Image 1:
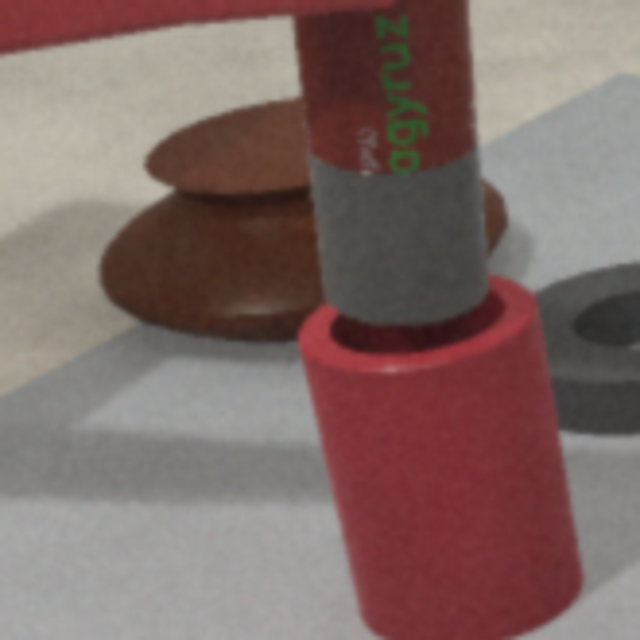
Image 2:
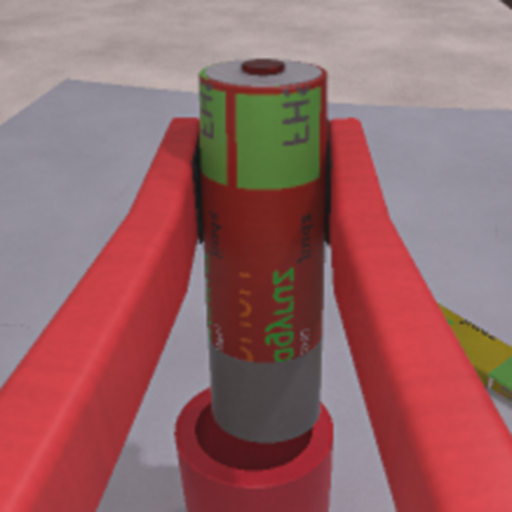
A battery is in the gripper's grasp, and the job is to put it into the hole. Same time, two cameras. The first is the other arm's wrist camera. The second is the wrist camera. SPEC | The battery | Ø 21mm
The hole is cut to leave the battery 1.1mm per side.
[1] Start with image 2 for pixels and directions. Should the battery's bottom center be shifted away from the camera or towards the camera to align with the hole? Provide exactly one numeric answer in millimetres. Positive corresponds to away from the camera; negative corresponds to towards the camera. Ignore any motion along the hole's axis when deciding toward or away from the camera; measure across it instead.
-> -1
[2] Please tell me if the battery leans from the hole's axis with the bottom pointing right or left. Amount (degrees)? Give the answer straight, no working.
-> 1° left
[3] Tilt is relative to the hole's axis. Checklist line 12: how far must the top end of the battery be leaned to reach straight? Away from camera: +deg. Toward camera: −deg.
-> -7°
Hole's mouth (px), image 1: (417, 317)
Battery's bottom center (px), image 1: (407, 290)
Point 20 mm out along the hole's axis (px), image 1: (387, 167)
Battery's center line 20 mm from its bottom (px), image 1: (392, 139)
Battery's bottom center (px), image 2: (266, 409)
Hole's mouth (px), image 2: (253, 427)
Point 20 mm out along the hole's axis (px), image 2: (250, 359)
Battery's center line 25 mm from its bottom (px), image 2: (264, 308)
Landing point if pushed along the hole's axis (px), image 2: (266, 424)
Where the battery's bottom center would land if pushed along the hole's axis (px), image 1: (414, 326)
